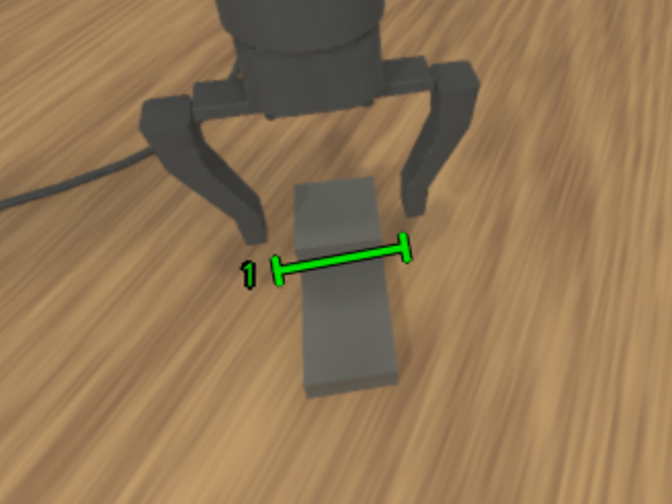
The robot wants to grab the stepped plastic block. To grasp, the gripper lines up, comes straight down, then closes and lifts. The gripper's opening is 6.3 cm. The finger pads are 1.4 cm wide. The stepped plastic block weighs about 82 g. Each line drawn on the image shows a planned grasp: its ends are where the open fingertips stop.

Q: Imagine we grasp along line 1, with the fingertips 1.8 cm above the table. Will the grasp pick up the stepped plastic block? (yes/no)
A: yes
